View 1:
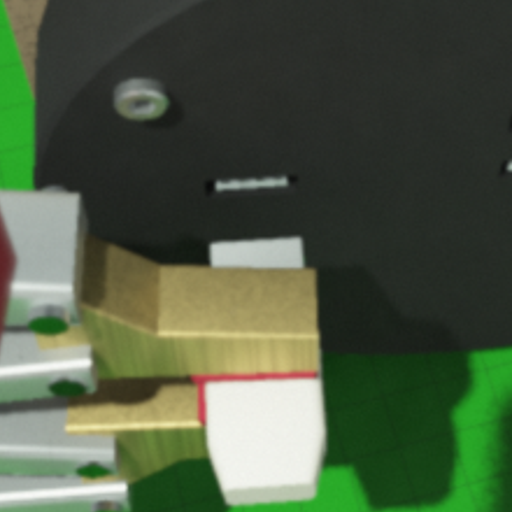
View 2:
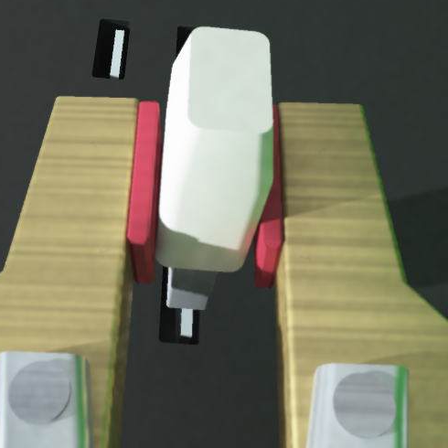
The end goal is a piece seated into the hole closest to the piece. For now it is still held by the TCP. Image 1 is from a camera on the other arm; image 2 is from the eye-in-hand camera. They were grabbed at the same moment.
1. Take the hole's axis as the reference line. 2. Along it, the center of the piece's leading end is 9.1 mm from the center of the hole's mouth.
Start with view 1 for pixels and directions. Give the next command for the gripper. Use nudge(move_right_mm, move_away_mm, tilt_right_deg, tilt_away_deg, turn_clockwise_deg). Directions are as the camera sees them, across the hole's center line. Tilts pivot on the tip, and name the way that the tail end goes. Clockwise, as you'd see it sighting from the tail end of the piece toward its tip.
nudge(-0.2, 0.0, 0, 0, 0)
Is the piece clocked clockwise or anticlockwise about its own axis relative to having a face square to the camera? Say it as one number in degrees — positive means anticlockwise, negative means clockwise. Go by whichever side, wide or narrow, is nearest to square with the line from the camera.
1
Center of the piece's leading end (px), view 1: (256, 247)
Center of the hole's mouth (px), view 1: (251, 186)
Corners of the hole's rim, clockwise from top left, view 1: (204, 181), (297, 174), (298, 192), (206, 198)
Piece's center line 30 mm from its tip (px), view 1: (268, 466)
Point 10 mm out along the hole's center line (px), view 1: (255, 253)
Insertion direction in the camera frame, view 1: [-0.09, -0.87, 0.49]
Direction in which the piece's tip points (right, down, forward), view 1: [-0.08, -0.87, 0.49]
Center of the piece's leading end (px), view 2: (188, 260)
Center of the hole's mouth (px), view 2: (181, 294)
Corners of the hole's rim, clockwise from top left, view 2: (164, 248), (202, 251), (199, 345), (158, 342)
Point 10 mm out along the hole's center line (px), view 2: (189, 258)
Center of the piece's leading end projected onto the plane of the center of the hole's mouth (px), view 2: (181, 293)
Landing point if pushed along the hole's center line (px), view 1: (253, 186)
